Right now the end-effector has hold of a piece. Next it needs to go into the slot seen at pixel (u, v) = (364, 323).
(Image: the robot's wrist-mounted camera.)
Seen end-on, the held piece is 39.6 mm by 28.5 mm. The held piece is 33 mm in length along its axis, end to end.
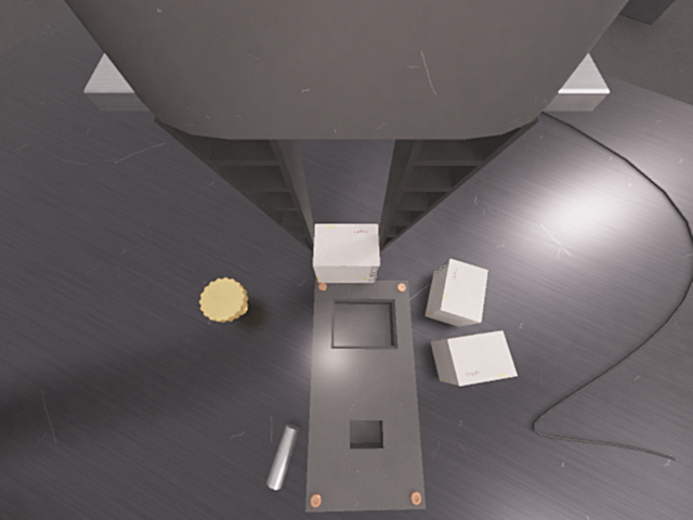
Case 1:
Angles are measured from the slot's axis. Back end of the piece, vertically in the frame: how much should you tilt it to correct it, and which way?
3°, down
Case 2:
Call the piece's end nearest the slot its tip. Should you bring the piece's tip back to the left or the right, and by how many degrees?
The left, 3°
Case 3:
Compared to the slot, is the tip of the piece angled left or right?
Right.
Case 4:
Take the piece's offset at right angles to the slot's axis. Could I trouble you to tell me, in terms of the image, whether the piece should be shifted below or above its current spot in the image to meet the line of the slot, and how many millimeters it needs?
Below, 41.7 mm
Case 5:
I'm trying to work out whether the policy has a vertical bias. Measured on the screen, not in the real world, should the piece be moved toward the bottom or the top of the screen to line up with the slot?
Bottom
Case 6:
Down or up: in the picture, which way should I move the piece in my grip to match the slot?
down
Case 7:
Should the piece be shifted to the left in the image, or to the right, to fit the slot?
It should be shifted to the right.
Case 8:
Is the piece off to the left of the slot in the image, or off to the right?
It's off to the left.
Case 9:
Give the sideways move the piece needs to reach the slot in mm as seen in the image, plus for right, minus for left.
+12.4 mm
